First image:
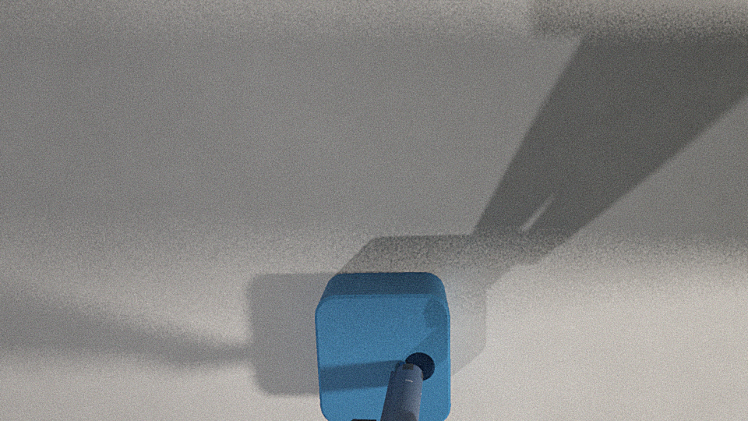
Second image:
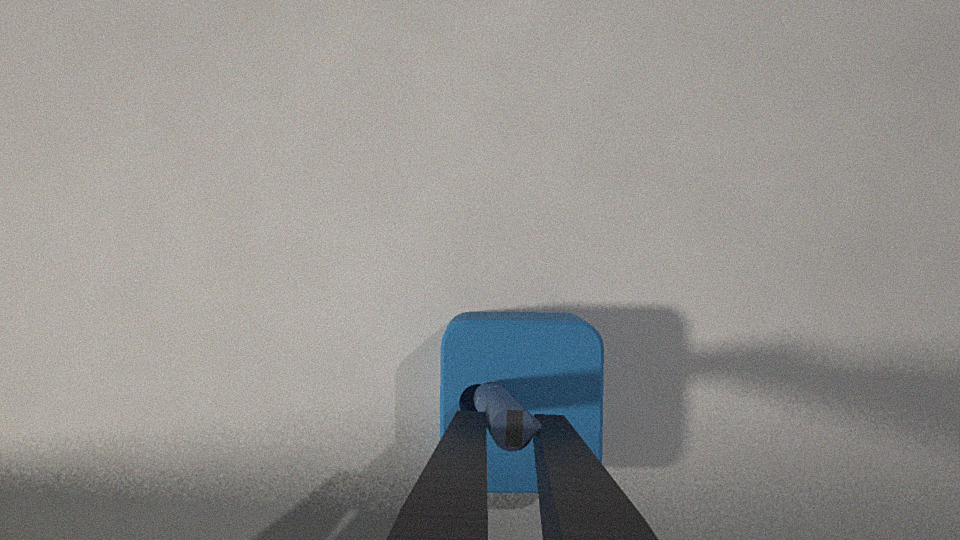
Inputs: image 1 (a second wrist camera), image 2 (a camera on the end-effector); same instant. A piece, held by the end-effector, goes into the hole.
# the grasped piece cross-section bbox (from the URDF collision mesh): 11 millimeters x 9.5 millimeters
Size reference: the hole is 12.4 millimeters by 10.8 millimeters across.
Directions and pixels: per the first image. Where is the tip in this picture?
[409, 375]

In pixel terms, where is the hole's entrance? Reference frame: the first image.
[419, 366]

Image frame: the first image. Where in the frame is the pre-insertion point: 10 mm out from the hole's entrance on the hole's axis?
[420, 381]

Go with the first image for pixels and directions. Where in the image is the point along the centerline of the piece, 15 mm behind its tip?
[405, 402]

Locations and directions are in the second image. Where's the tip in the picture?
[490, 398]

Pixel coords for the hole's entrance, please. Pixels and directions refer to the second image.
[478, 403]

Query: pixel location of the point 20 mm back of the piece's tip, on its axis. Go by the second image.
[499, 411]

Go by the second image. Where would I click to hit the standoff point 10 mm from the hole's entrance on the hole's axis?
[478, 411]

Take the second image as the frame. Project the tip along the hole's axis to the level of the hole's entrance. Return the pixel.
[490, 396]

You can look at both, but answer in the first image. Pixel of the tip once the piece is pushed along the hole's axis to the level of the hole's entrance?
[409, 371]

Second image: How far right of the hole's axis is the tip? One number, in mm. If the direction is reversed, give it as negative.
3

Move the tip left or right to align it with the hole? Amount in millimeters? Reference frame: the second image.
3 mm left

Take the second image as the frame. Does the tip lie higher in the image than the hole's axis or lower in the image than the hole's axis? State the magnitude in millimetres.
2 mm higher

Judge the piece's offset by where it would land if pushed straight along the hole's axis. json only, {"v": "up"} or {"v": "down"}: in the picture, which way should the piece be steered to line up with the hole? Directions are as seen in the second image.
{"v": "down"}

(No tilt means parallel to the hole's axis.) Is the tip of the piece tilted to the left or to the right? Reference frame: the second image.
The tip is tilted to the left.

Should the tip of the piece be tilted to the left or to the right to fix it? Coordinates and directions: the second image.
The tip should be tilted to the right.

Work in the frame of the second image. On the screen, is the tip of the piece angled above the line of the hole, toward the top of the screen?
No

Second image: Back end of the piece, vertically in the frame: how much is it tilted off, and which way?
3.9°, up

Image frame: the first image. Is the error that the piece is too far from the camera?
Yes

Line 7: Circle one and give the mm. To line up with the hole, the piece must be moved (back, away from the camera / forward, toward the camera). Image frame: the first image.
Forward, toward the camera, 2 mm
